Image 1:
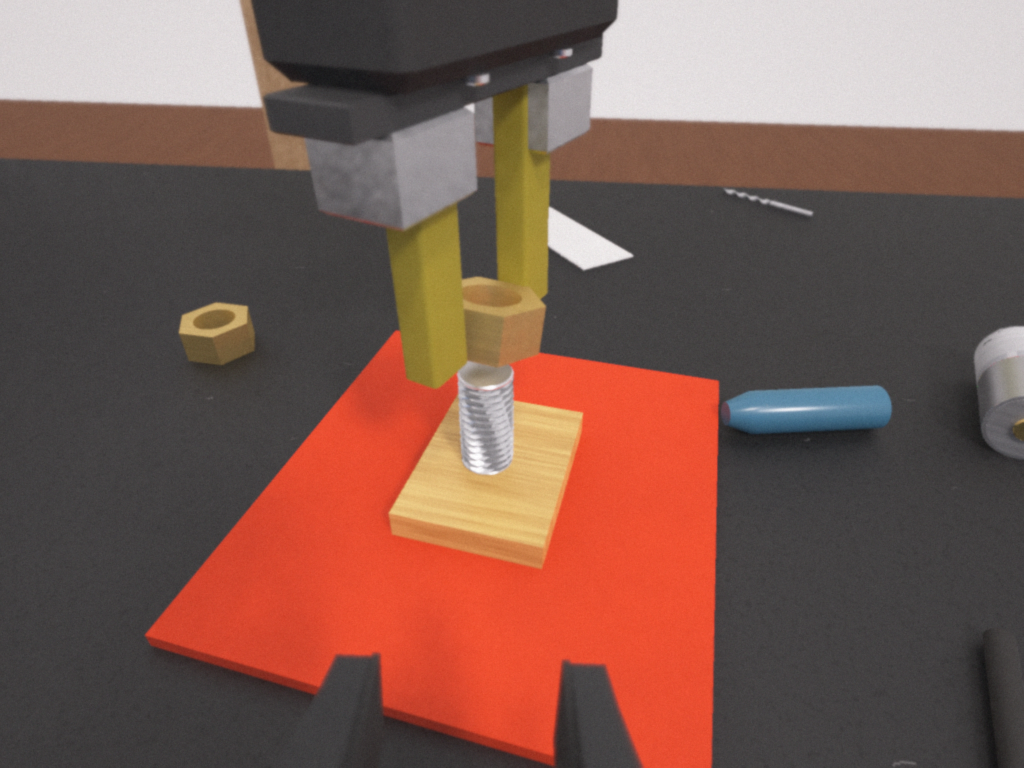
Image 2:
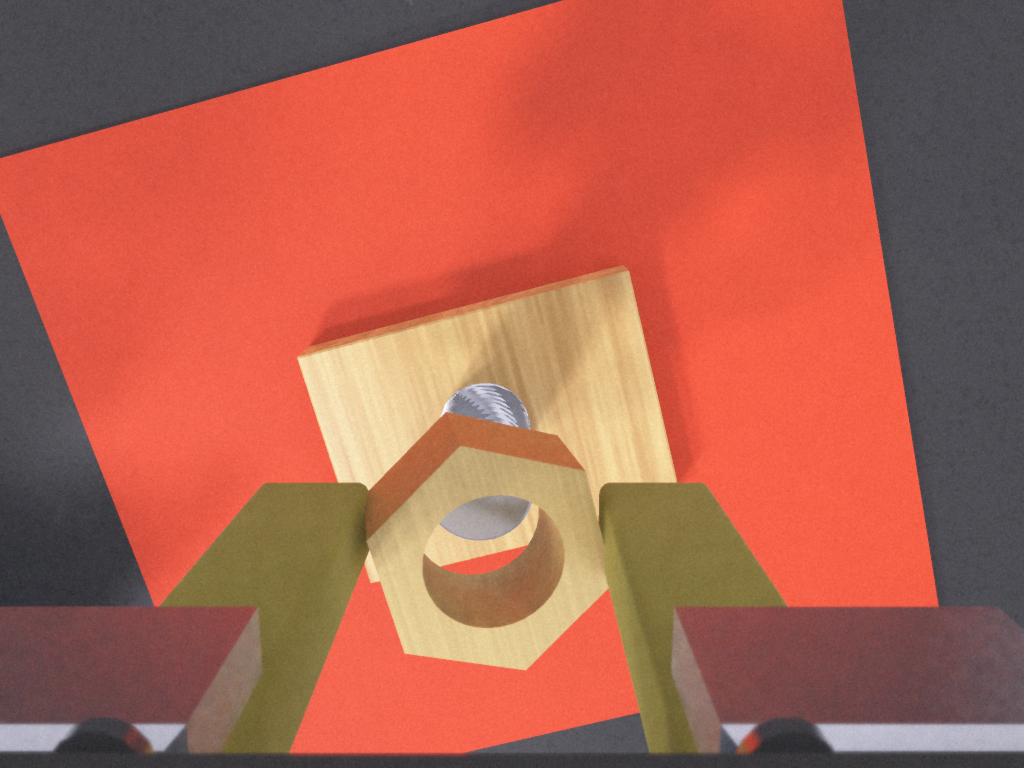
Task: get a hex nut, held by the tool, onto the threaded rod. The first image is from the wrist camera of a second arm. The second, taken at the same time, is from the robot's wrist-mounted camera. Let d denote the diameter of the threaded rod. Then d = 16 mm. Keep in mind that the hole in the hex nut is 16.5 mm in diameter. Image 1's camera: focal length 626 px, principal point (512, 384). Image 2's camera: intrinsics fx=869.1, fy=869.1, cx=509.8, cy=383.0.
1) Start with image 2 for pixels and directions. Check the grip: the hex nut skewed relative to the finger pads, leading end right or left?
Left

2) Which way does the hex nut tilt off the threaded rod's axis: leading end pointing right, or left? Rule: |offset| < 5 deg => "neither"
Left

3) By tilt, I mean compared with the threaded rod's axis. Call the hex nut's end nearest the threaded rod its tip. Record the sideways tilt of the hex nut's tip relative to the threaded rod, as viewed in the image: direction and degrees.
Left, 11°

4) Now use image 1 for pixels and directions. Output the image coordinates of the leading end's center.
(485, 343)

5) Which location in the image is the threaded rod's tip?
(485, 371)

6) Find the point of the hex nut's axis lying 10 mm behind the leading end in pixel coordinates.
(488, 308)

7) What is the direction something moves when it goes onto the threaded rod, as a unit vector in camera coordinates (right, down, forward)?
[-0.01, 0.81, 0.59]

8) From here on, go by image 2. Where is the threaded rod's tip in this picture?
(478, 490)

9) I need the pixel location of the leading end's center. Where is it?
(476, 516)

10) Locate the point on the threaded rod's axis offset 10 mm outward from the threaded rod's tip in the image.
(476, 518)

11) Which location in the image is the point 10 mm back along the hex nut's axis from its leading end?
(489, 549)

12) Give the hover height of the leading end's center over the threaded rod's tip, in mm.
9 mm

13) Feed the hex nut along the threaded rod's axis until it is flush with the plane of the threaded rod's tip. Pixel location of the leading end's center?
(478, 491)

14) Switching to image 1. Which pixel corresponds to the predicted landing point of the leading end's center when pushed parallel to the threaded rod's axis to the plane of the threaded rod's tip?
(485, 371)

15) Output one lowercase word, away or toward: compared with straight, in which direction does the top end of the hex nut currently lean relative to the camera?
away

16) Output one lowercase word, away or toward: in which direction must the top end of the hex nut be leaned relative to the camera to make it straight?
toward
